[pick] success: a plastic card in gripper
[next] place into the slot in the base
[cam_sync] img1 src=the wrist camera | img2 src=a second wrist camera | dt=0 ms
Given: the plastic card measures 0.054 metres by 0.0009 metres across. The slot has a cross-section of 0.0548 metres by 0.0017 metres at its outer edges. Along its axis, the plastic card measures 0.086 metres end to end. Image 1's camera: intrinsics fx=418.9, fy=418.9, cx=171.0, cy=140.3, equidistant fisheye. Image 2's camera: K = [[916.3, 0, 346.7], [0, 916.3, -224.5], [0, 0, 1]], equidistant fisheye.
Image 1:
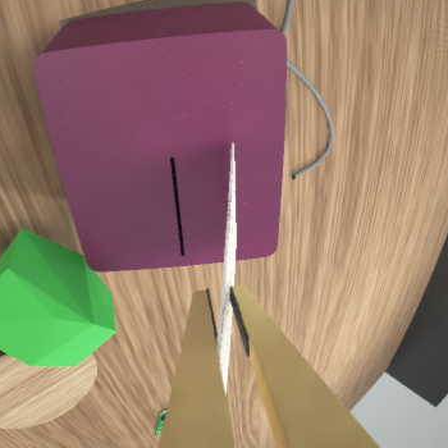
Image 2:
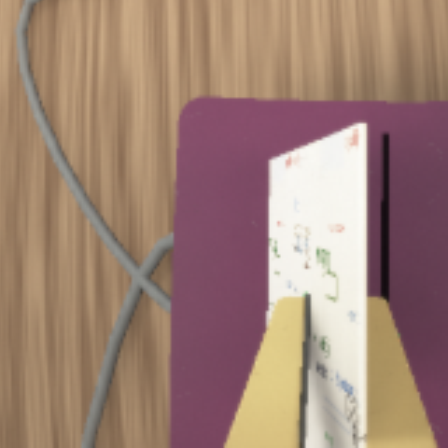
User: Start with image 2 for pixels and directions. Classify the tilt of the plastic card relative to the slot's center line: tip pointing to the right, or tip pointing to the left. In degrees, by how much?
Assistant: left, 10°
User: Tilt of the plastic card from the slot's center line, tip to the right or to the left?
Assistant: left
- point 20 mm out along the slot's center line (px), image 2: (392, 263)
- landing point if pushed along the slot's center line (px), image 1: (233, 194)
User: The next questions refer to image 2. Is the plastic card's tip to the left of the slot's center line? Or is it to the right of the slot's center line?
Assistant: left
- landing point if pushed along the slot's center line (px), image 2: (271, 282)
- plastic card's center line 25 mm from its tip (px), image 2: (288, 294)
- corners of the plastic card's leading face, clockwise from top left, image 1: (231, 145), (234, 145), (236, 241), (234, 241)
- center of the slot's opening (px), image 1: (178, 211)
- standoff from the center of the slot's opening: 2.6 mm
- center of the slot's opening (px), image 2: (384, 257)
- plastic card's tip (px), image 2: (270, 283)
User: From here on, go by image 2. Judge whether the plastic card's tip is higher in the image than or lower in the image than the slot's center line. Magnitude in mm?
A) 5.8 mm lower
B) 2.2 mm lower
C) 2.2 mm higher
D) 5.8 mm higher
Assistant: A
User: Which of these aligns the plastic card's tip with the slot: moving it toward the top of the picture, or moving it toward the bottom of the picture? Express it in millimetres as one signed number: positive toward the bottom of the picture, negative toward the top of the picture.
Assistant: -5.8
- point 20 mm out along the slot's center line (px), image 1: (180, 243)
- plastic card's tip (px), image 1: (234, 197)
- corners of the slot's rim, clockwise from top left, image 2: (381, 136), (389, 136), (387, 375), (379, 375)
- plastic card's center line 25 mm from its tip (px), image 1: (232, 240)
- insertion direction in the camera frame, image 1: [-0.03, -0.49, 0.87]
